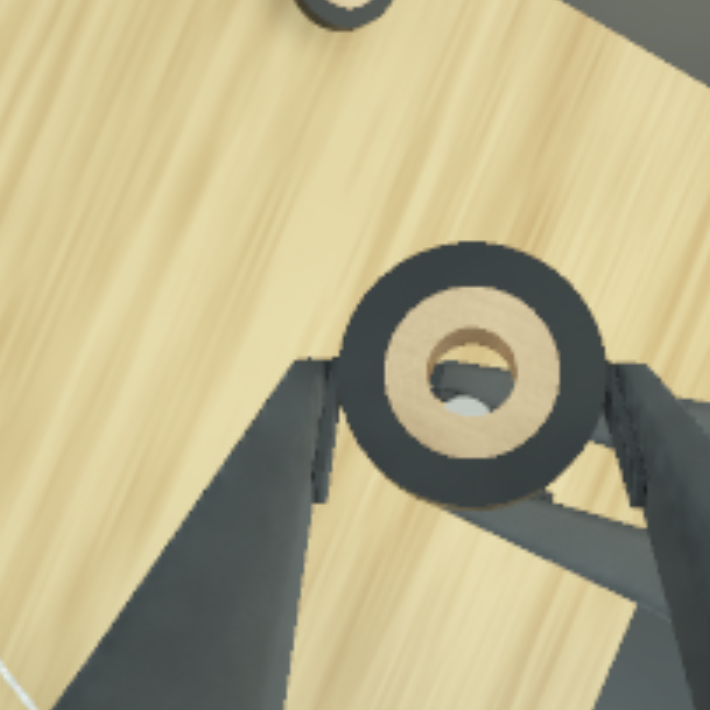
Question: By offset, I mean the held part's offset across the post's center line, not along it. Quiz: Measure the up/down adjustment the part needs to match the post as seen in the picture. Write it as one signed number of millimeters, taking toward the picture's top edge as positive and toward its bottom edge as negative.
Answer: -2.5 mm
